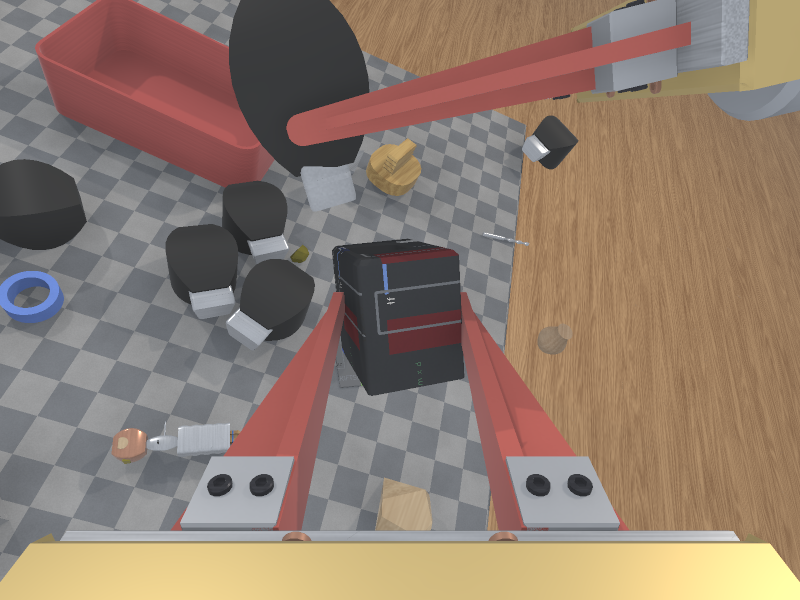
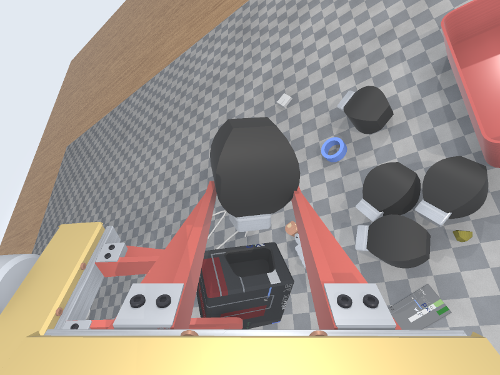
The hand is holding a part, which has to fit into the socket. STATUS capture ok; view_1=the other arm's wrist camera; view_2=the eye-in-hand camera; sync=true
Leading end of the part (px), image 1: (332, 201)
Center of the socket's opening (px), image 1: (378, 247)
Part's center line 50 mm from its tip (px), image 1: (292, 56)
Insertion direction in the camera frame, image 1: [0.07, 0.97, 0.22]
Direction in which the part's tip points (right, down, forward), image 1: [0.22, 0.91, 0.35]
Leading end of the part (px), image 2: (251, 223)
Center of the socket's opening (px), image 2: (251, 260)
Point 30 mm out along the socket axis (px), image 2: (258, 227)
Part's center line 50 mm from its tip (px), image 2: (251, 151)
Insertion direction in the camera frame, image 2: [-0.13, 0.81, 0.58]
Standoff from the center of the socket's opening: 18.4 mm
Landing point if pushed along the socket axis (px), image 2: (248, 243)
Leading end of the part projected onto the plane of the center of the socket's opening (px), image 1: (337, 250)
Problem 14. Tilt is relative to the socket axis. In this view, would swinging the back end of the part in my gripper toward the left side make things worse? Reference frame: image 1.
Yes
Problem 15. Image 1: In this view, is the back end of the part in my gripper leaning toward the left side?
Yes
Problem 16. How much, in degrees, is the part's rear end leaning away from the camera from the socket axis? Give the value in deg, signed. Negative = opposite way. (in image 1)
-7.2
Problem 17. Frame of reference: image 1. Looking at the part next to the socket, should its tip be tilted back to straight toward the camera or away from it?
Its tip should be tilted back toward the camera.
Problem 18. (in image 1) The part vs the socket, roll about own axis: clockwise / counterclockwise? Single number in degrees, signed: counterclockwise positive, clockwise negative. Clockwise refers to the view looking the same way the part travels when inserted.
-6.2
